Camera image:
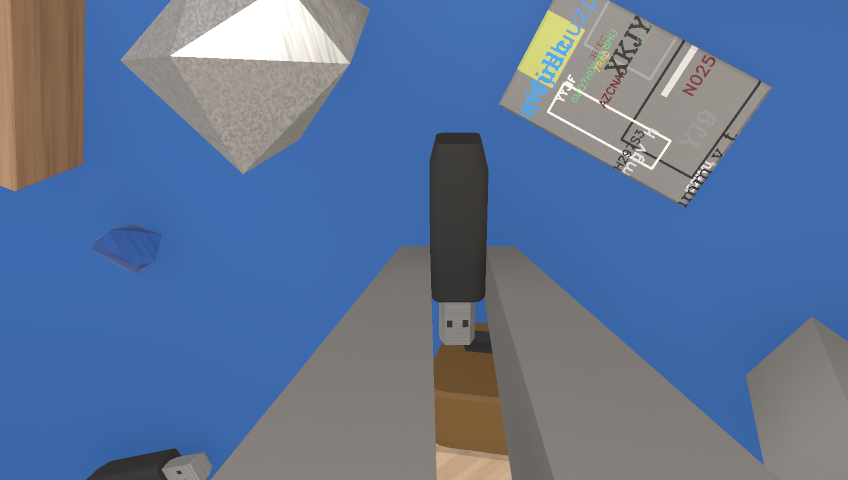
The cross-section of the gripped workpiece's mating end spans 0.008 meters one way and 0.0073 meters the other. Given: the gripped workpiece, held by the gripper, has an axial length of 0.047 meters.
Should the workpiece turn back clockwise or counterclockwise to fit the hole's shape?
clockwise

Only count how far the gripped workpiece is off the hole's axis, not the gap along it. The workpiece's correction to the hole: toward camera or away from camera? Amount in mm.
Away from camera, 3.0 mm.

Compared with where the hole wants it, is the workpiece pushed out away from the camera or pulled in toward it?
Pulled in

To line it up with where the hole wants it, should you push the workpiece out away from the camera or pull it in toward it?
Push out

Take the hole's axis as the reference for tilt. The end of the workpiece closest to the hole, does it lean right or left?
It leans left.

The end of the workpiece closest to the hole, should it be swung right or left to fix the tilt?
It should be swung right.

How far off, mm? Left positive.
6.5 mm

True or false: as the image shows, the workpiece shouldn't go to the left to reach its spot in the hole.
True
